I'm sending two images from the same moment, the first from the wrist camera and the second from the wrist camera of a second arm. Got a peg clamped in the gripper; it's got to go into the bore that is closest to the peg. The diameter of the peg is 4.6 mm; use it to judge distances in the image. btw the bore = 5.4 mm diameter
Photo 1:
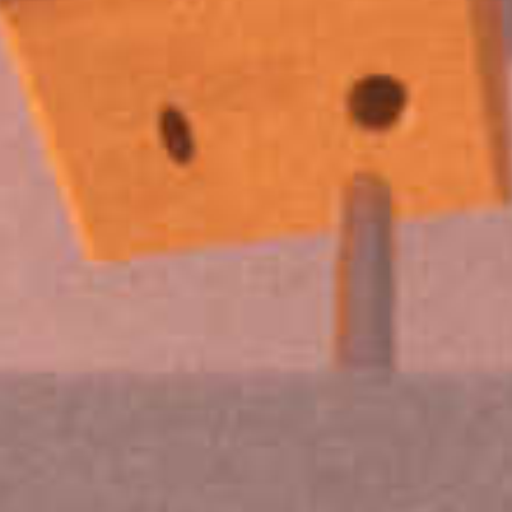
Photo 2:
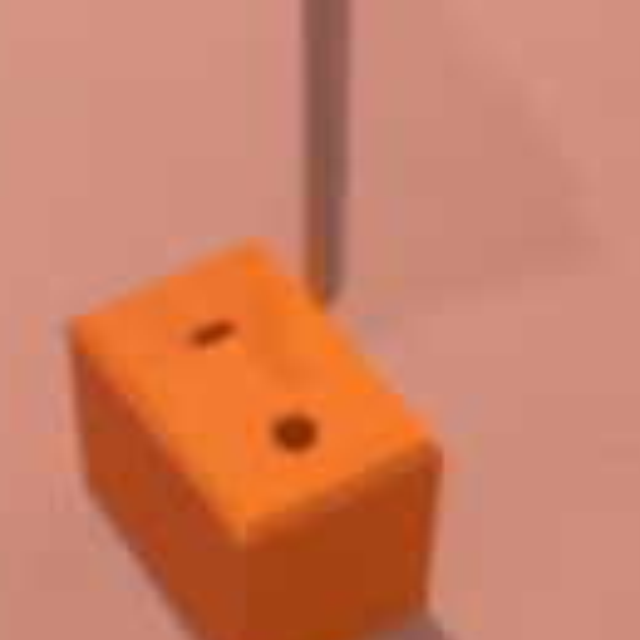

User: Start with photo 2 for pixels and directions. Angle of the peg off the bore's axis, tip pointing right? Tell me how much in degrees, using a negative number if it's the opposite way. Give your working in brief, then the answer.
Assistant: Tip at (324, 299)
30 mm back along its center line: (326, 35)
If it were straight, that would be at (333, 31)
The difference has a component of 6.7 px left
At about 10.84 px/mm, that's 6.7 / 10.84 = 0.6 mm
Its tail end leans asin(0.6 / 30) = 1° that way, so its tip points right
Answer: 1

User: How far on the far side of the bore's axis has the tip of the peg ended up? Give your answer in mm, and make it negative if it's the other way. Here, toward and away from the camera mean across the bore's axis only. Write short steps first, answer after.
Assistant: Photo 2: tip at (324, 299), bore at (295, 432)
Photo 1: tip at (367, 183), bore at (379, 104)
Let g be the gap along the axis, d the offset away from photo 2's camera, and s the offset to the right in photo 2
s ≈ 2.8 mm
In photo 2 it looks 13.2 mm out along the axis: 0.71 g + 0.7 d - 0.01 s = 13.2
In photo 1 it looks -0.8 mm across the axis (right is positive): -0.93 d + 0.37 s = -0.8
Solving: g = 16.7 mm, d = 2.0 mm
Answer: 2.0

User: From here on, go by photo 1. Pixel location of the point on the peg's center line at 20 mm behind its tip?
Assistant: (364, 351)

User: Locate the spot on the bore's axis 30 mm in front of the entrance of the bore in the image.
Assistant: (374, 326)

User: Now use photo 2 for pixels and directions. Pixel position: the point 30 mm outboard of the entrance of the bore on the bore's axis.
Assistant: (299, 201)

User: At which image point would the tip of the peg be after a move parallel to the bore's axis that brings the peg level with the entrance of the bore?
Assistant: (320, 419)

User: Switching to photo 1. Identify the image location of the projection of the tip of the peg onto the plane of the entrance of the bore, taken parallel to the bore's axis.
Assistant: (370, 69)

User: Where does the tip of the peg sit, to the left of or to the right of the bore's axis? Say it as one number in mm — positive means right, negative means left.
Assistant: -0.9

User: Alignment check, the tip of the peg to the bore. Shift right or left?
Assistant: right
